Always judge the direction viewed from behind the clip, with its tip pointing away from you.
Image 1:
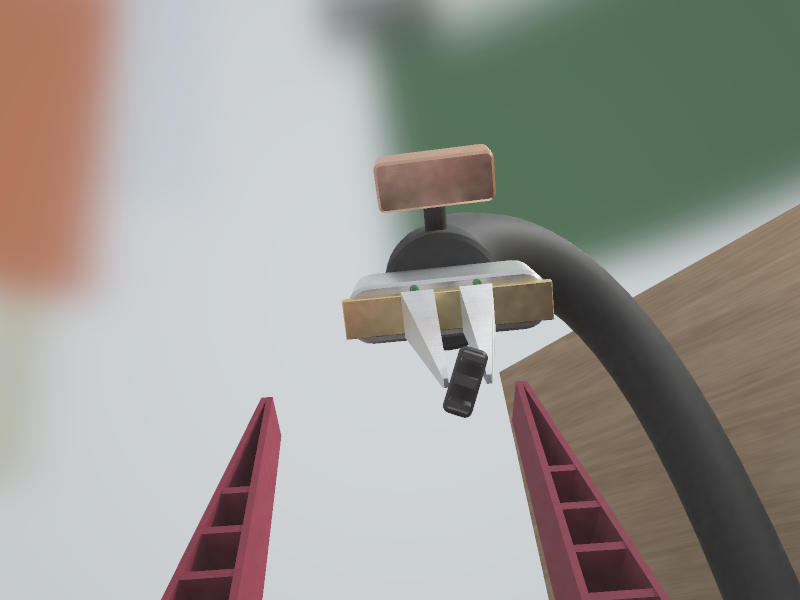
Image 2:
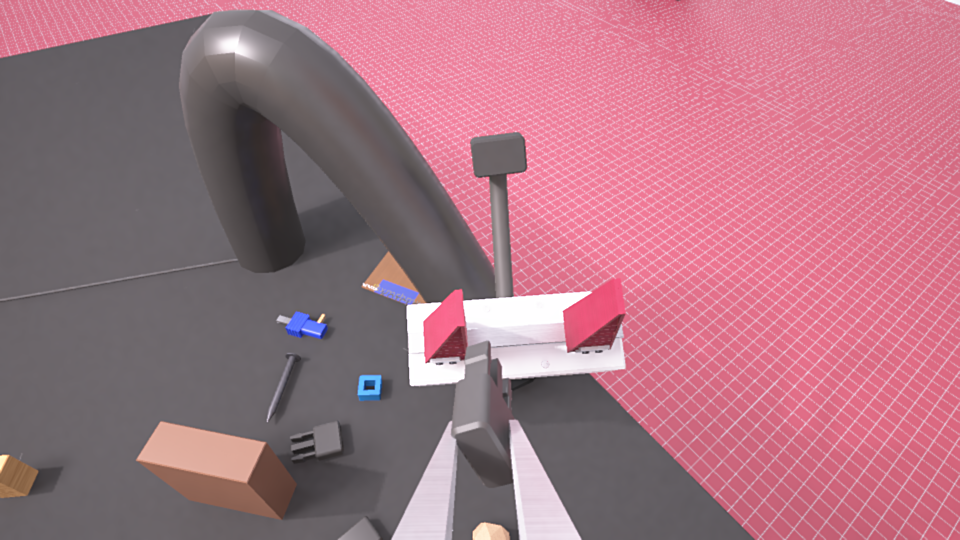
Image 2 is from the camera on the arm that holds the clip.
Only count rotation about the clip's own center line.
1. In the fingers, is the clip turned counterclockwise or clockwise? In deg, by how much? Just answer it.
23 deg counterclockwise
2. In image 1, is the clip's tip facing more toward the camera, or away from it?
Toward
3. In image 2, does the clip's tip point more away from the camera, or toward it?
Away
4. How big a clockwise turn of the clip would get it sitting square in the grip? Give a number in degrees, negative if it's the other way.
23
